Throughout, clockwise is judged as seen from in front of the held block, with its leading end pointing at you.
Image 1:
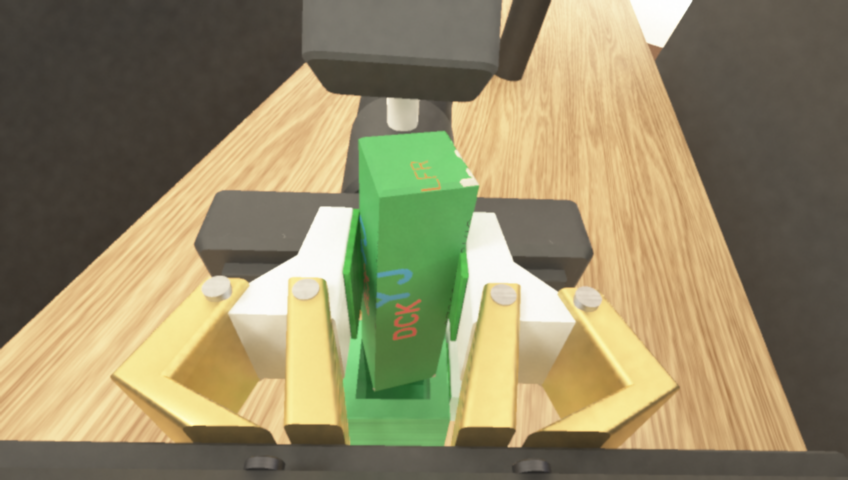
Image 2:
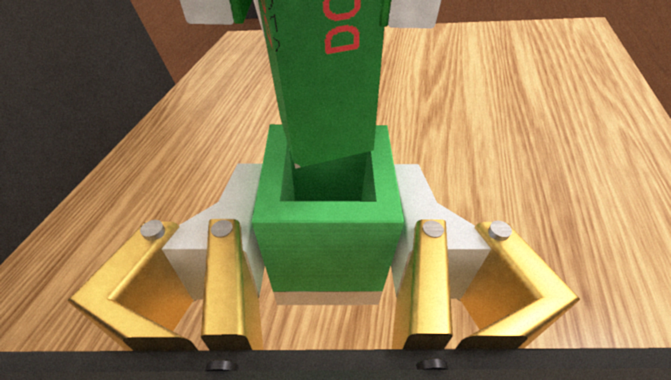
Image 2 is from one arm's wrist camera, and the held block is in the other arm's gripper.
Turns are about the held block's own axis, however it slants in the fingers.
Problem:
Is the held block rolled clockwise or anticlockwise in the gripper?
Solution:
Clockwise

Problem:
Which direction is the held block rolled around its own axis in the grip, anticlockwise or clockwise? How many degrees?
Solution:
17° clockwise
